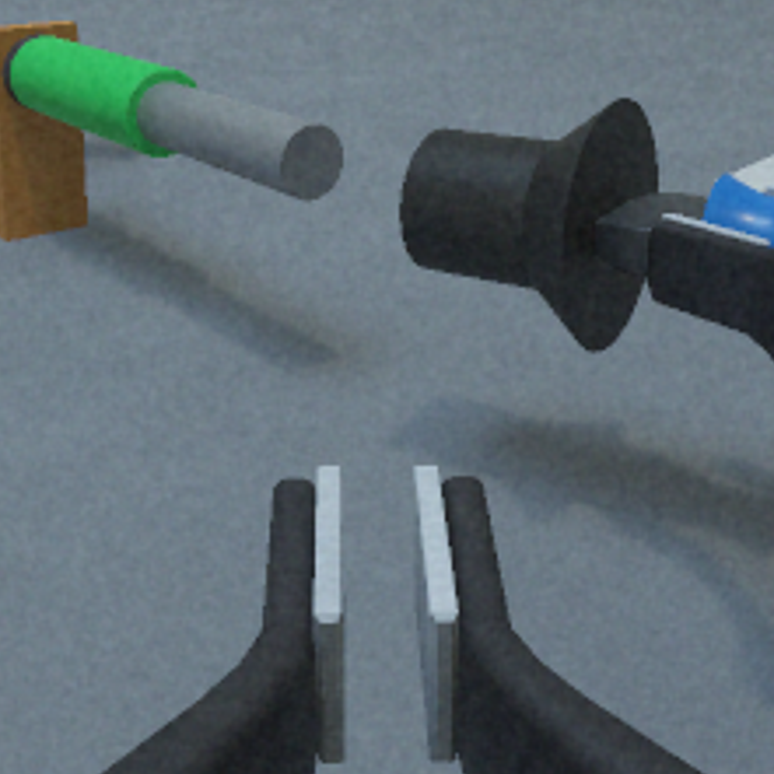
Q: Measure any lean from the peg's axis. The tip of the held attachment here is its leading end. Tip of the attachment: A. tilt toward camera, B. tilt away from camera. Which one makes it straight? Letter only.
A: B

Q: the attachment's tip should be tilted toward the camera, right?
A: no

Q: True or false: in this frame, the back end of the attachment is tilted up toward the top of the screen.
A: True

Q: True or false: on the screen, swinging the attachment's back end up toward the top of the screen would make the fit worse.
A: True
